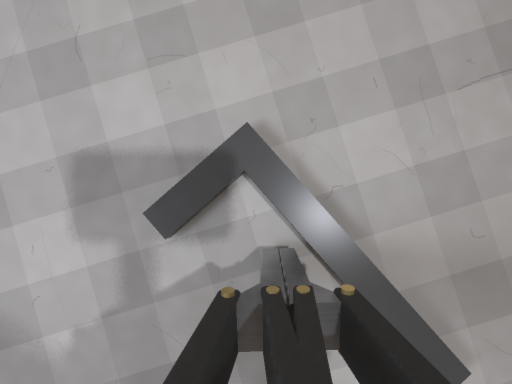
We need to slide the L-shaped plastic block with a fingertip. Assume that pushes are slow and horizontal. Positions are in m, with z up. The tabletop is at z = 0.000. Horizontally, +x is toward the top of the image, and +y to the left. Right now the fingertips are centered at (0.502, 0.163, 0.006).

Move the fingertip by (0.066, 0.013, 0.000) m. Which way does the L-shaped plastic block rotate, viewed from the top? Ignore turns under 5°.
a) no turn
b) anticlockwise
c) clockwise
c

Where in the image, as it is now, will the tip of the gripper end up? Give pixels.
(250, 128)

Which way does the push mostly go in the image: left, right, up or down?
up

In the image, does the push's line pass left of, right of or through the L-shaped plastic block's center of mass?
Left of it
